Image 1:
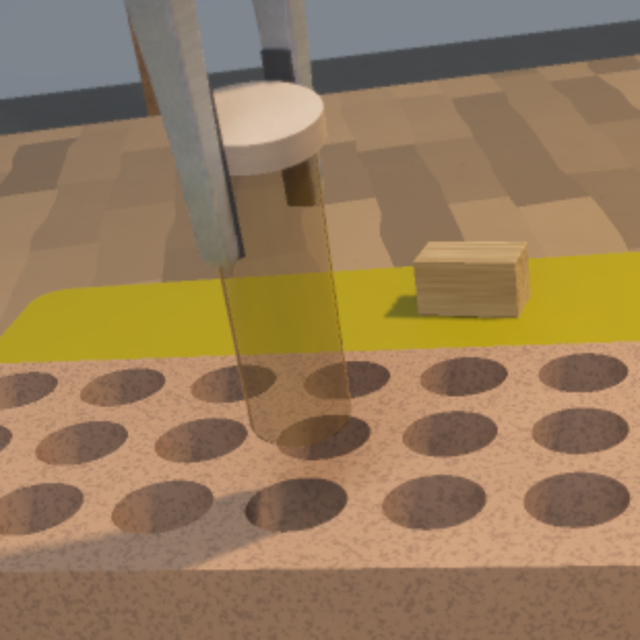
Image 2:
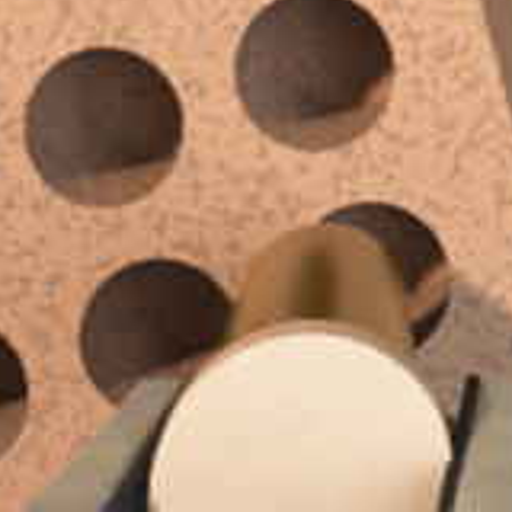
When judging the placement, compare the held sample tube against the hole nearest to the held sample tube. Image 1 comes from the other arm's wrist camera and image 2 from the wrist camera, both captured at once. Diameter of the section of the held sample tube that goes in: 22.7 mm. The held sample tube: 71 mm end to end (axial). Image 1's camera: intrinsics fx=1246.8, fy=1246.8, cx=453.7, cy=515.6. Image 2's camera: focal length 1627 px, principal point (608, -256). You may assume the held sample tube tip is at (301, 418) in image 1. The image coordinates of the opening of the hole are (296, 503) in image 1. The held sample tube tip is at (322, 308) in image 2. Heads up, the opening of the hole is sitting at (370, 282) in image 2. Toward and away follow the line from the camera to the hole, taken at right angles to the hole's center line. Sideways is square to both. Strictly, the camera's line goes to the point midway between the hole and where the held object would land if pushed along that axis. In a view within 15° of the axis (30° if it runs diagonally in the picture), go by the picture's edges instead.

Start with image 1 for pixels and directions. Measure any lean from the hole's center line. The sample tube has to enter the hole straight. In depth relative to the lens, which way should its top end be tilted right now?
Away from the lens

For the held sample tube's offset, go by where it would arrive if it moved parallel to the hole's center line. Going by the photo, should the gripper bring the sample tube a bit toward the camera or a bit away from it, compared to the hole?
A bit toward the camera, 1.1 mm.

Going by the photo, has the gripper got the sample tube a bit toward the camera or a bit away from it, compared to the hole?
A bit away from the camera, 1.1 mm.

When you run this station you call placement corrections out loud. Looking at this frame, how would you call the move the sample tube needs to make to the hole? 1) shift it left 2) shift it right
1

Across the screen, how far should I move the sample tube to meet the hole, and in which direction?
4.5 mm to the left

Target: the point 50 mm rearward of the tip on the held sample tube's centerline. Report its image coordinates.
(267, 216)

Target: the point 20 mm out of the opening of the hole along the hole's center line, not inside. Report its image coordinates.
(282, 427)

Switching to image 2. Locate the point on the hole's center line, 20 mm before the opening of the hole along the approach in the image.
(348, 329)

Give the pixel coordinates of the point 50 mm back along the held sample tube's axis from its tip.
(310, 419)

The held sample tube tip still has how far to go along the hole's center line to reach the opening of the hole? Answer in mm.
20.9 mm

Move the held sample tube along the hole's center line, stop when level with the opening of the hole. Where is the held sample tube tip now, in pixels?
(347, 260)

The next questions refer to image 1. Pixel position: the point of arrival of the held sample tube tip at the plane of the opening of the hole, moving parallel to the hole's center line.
(315, 498)
